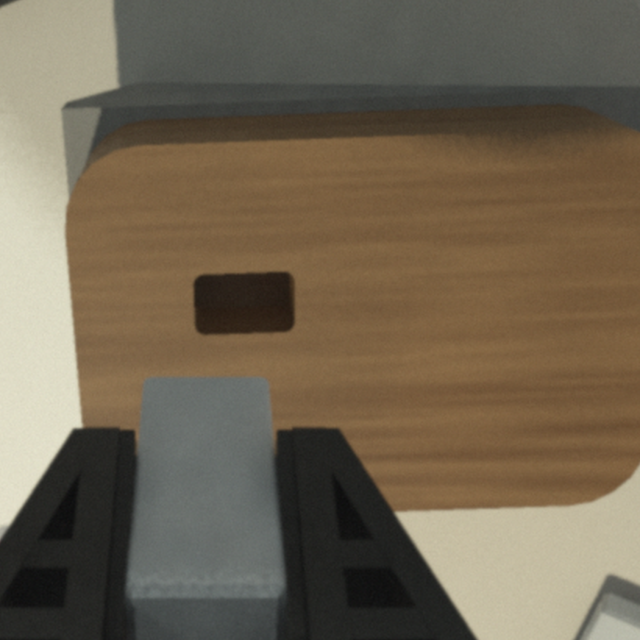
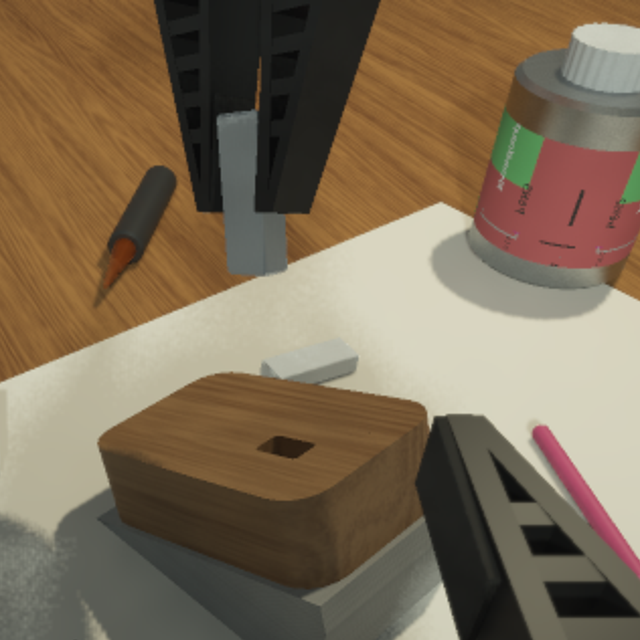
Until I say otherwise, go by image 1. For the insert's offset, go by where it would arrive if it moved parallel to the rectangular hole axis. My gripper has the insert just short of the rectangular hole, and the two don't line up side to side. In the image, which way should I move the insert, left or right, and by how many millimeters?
Right, 4.7 mm
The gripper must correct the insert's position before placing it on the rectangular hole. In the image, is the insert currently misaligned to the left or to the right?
To the left
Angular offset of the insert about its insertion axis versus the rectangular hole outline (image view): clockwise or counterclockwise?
clockwise
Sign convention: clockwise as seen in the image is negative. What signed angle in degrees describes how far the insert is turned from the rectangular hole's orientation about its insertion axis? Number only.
-2
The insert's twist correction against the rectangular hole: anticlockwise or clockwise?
The twist correction is anticlockwise.
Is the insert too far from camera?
No
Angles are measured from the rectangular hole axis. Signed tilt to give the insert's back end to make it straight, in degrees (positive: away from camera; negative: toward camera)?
-10°
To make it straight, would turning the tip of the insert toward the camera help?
No
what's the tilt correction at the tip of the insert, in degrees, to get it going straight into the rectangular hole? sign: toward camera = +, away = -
-10°
